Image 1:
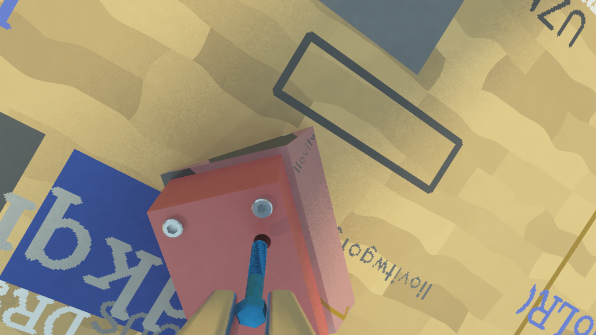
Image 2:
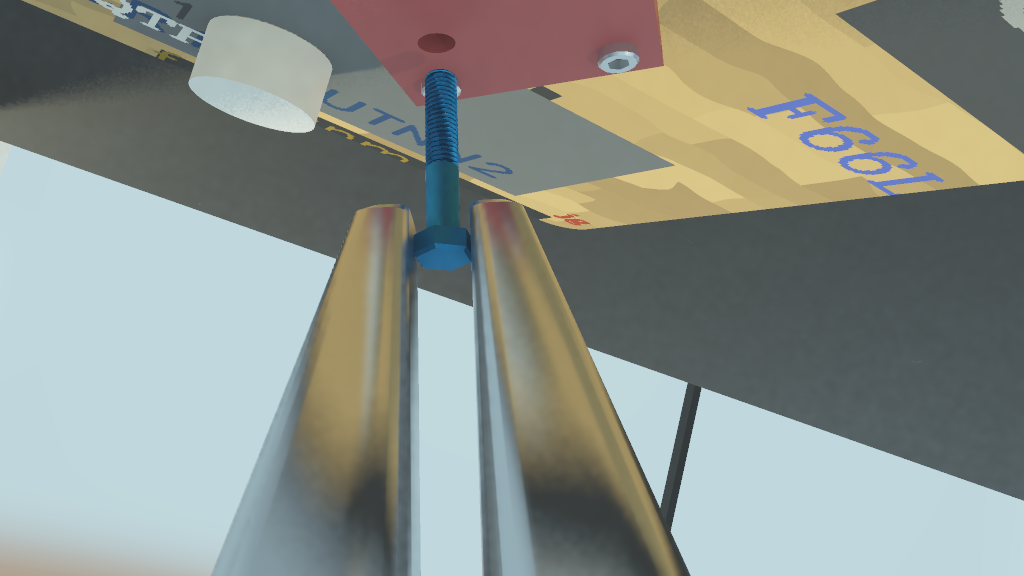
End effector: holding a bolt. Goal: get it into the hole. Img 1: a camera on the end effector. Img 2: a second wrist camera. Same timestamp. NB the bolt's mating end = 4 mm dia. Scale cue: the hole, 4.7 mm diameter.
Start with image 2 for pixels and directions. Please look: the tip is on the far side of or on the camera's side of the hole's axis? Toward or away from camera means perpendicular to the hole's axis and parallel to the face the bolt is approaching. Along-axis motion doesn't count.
far side

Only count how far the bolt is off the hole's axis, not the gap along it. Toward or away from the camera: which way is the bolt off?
Away from the camera

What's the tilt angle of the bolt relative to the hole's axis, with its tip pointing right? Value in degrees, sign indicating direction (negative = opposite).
1

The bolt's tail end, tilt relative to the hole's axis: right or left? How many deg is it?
left, 1 deg

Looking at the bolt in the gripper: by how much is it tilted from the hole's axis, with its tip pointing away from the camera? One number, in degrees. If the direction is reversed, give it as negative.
9

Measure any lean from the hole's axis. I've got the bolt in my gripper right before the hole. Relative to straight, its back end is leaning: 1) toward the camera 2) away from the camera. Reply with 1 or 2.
1
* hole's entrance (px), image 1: [262, 242]
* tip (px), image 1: [259, 246]
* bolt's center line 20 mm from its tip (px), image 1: [253, 301]
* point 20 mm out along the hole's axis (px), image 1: [255, 283]
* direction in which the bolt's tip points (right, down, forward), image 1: [0.00, -0.46, 0.89]
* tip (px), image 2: [440, 78]
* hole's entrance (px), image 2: [436, 43]
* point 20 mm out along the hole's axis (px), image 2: [441, 196]
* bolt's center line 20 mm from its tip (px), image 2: [443, 222]
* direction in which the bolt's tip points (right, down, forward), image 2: [-0.05, -0.92, 0.39]
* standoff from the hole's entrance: 4 mm
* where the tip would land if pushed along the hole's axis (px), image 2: [439, 47]
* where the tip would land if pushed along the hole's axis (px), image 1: [260, 238]
